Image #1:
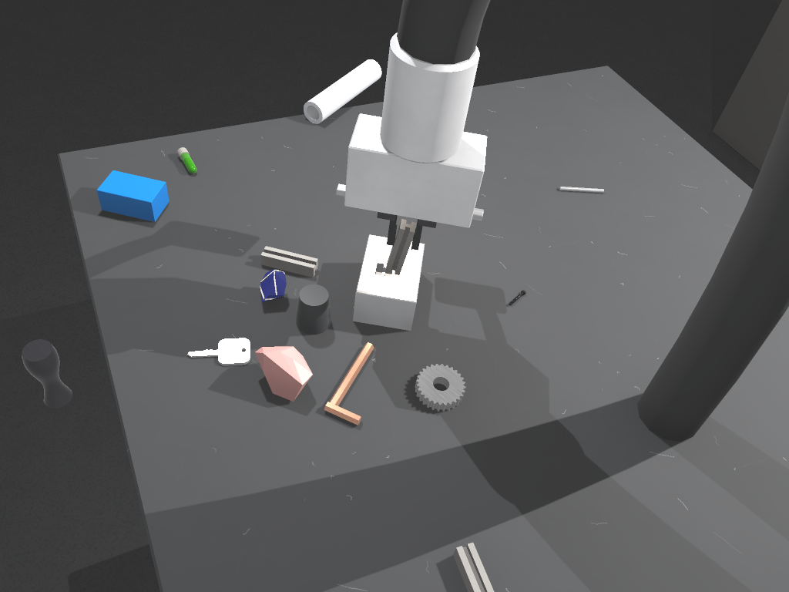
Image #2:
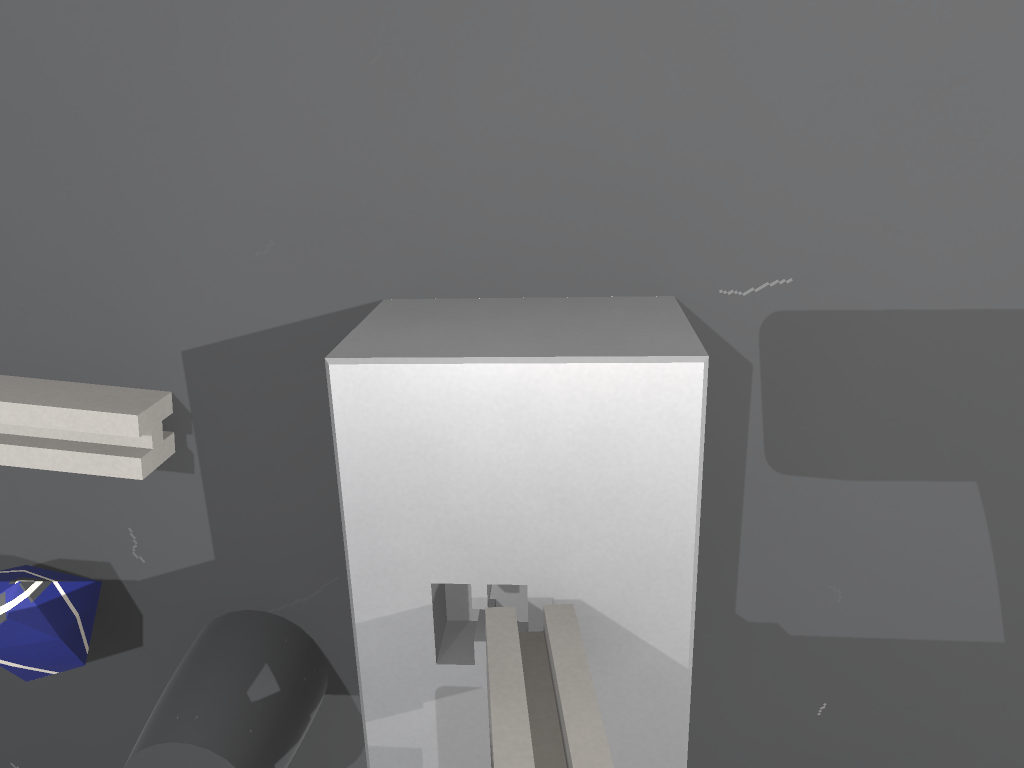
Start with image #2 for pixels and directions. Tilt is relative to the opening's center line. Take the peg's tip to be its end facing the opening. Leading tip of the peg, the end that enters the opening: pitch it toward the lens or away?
Toward the lens
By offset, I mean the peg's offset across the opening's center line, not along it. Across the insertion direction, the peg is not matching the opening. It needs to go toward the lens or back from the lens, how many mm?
Back from the lens, 0.9 mm.
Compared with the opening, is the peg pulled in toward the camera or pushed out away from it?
Pulled in
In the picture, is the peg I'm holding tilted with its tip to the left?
Yes
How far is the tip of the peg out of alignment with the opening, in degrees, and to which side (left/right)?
7 degrees, left
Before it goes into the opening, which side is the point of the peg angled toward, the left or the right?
It's angled toward the left.
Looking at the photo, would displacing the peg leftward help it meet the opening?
Yes
